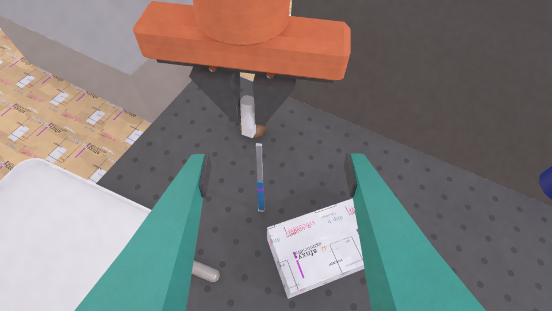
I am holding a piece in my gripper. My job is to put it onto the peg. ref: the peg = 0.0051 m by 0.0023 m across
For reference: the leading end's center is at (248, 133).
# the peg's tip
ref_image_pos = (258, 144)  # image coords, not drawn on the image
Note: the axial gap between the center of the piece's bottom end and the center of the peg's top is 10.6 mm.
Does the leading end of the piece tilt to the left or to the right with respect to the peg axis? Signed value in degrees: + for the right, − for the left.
-2
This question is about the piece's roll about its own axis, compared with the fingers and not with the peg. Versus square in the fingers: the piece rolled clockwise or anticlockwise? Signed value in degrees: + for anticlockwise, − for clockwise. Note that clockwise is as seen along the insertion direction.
-15
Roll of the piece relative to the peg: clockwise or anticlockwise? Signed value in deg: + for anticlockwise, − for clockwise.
-15
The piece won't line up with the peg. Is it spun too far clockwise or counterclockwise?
It's spun 15° too far clockwise.
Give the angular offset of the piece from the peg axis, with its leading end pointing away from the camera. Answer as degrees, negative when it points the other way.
-7
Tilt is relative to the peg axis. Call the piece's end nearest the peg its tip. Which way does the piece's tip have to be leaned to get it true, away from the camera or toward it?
Away
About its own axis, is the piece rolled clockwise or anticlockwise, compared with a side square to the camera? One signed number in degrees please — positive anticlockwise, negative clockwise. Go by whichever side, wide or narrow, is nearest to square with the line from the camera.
-27
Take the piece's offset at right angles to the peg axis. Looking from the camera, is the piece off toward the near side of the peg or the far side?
Far side
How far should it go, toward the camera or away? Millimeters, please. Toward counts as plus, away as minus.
+3.7 mm
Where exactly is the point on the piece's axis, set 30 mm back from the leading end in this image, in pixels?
(247, 105)
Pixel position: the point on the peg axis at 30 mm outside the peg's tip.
(258, 121)
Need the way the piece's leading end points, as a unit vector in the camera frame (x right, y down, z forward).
[-0.04, 0.62, 0.79]
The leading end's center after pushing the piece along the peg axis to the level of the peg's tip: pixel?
(249, 141)
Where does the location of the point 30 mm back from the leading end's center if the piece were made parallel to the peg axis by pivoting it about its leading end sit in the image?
(246, 108)
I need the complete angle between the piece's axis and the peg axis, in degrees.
7°
